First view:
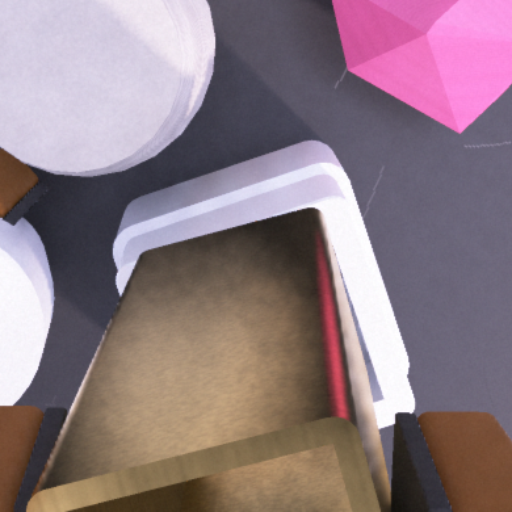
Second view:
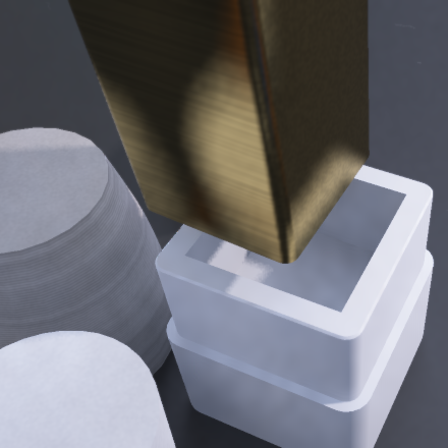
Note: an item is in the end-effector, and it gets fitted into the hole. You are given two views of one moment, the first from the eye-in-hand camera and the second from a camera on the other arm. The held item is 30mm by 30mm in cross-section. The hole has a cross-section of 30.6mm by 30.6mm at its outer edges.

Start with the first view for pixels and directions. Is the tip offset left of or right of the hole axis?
Left
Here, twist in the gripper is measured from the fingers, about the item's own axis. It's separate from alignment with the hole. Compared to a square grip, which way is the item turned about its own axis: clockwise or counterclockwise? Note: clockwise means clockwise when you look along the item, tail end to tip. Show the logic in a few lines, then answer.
Across its tip, its midline runs from [160, 344] to [346, 295]
Square in the fingers, that would run from [156, 317] to [349, 322]
So it's rolled about 17° counterclockwise
Answer: Counterclockwise
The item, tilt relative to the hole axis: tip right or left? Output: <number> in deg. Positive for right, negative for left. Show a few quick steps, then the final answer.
Tip at [252, 320]
50 mm back along its center line: [244, 438]
If it were straight, that would be at [265, 436]
The difference has a component of 21.2 px left
At about 8.45 px/mm, that's 21.2 / 8.45 = 2.5 mm
Its tail end leans asin(2.5 / 50) = 3° that way, so its tip points right
Answer: 3
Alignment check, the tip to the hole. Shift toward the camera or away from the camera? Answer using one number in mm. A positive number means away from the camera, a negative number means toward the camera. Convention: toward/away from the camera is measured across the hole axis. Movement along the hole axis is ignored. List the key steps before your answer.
The first view: tip at [252, 320], hole at [267, 343]
The second view: tip at [260, 177], hole at [300, 223]
Let g be the gap along the axis, d the offset away from the first view's camera, and s the offset to the right in the first view
s ≈ -1.8 mm
In the first view it looks -3.9 mm out along the axis: 0.29 g + 0.96 d + 0.01 s = -3.9
In the second view it looks 8.7 mm out along the axis: 0.68 g - 0.49 d + 0.55 s = 8.7
Solving: g = 9.3 mm, d = -6.9 mm
Answer: 6.9
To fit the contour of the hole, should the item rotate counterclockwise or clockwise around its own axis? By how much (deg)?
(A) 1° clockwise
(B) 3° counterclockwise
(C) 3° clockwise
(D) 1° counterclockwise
B
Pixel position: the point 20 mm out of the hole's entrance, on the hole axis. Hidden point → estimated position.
[272, 383]
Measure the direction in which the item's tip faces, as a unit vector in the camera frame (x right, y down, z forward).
[0.02, -0.16, 0.99]
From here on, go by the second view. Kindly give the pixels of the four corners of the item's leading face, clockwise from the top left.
[236, 104], [373, 149], [291, 267], [141, 207]
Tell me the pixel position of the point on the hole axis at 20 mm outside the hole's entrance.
[293, 140]
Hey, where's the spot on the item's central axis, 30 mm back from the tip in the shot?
[234, 31]
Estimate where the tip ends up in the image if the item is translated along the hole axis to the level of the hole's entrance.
[265, 213]
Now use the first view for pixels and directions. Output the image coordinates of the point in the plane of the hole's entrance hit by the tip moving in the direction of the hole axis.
[251, 304]
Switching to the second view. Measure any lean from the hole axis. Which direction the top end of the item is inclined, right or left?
It is inclined to the left.
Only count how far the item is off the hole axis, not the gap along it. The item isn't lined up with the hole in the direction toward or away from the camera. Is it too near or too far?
Too far
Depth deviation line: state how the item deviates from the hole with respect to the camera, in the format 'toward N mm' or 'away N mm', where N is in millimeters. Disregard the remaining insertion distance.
away 3.5 mm
